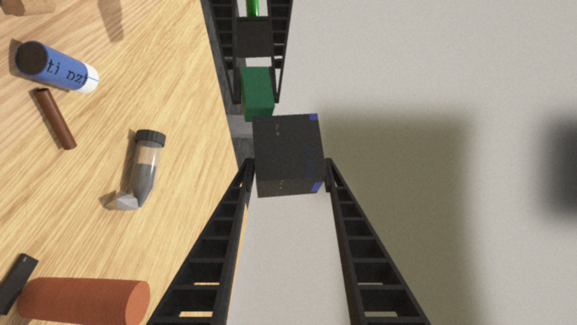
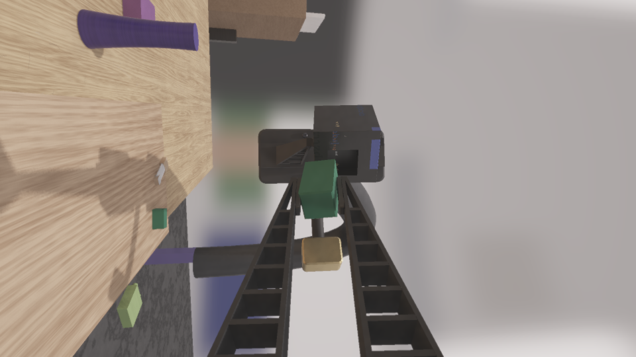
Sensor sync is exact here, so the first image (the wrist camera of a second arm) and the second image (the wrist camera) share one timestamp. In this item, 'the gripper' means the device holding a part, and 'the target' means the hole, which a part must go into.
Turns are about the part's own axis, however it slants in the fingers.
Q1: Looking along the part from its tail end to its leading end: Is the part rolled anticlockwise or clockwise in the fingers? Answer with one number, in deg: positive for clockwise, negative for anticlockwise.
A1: -8.1
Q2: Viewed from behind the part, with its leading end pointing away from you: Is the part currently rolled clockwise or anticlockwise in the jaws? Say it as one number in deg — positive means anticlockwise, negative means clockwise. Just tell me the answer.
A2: 8.1
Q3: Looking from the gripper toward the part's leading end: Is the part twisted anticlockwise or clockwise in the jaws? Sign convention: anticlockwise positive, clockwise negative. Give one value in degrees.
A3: 8.1
